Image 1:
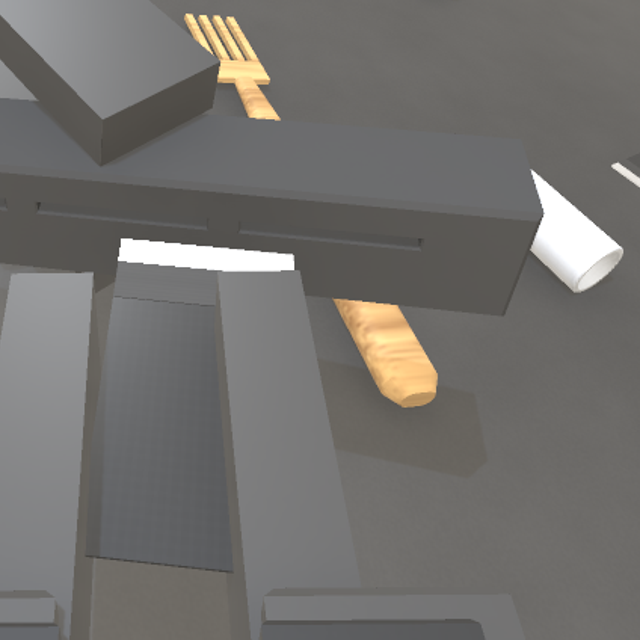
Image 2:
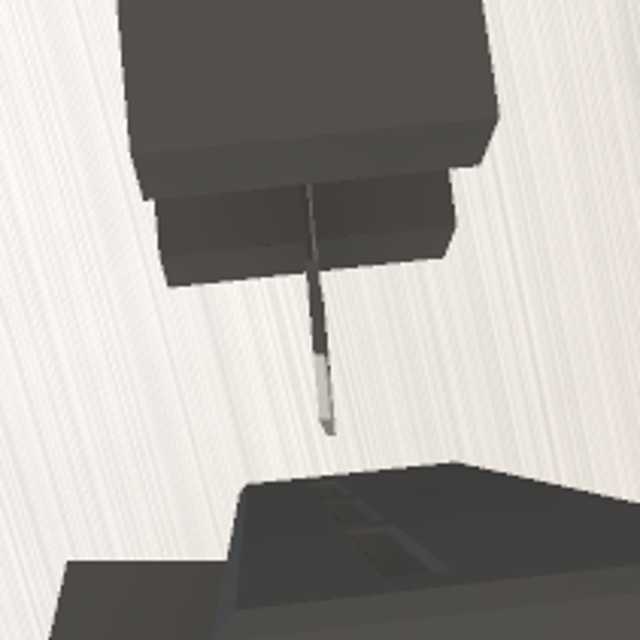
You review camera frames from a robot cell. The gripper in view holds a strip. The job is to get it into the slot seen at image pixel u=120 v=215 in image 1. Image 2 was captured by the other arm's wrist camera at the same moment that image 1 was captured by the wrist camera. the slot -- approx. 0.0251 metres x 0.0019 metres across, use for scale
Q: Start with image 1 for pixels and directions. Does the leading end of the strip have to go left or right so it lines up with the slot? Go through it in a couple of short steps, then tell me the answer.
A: Leading end at [207, 248], slot at [120, 215]
Gap along the axis ≈ 4.9 mm
Pushed straight in, it lands at [210, 222]
Its miss has a component of 89.3 px right
Scale that way ≈ 6.91 px/mm
Offset = 89.3 / 6.91 = 12.9 mm
Answer: Left
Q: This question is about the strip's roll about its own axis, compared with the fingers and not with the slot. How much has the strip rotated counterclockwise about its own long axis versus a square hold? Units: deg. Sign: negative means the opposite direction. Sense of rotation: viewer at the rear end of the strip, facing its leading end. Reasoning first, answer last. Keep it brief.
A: Across its leading end, its midline runs from [123, 240] to [290, 256]
Square in the fingers, that would run from [123, 243] to [291, 253]
So it's rolled about 3° clockwise
Answer: -3
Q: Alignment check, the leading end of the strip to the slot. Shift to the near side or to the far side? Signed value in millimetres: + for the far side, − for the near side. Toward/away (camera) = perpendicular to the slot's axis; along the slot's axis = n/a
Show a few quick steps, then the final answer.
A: Image 1: leading end at [207, 248], slot at [120, 215]
Image 2: leading end at [328, 428], slot at [350, 509]
Let g be the gap along the axis, d the offset away from image 1's camera, and s the offset to the right in image 1
s ≈ 12.9 mm
In image 1 it looks 1.6 mm out along the axis: 0.73 g + 0.68 d - 0.05 s = 1.6
In image 2 it looks -1.0 mm across the axis (right is positive): 1.0 d + 0.07 s = -1.0
Solving: g = 4.8 mm, d = -1.9 mm
Answer: 1.9
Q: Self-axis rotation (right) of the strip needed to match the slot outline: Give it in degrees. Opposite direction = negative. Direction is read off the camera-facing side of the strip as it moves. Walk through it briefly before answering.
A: Across its leading end, its midline runs from [123, 240] to [290, 256]
Matched to the slot, that would run from [123, 243] to [291, 252]
So it's rolled about 3° right
Answer: -3
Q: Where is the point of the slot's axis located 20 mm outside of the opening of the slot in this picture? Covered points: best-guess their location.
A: [93, 328]
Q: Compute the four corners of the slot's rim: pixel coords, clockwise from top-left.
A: [36, 203], [206, 219], [206, 228], [37, 212]
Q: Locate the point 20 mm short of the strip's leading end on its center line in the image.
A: [201, 374]
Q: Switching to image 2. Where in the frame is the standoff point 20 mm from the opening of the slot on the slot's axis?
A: [320, 186]
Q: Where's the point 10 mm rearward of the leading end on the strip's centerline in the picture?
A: [315, 285]
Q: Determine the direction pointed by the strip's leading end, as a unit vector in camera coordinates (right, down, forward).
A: [0.10, 0.98, -0.18]
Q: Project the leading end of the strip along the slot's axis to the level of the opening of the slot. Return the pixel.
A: [334, 499]
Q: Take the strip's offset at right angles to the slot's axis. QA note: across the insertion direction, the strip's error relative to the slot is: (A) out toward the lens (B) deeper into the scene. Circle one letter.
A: B
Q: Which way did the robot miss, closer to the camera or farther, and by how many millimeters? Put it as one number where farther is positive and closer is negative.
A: +13.0 mm
